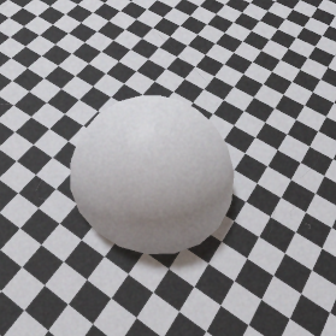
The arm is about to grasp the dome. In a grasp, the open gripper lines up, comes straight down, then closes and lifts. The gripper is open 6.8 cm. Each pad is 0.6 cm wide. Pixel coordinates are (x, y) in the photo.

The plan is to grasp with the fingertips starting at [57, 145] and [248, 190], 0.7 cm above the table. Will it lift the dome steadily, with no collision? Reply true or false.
true
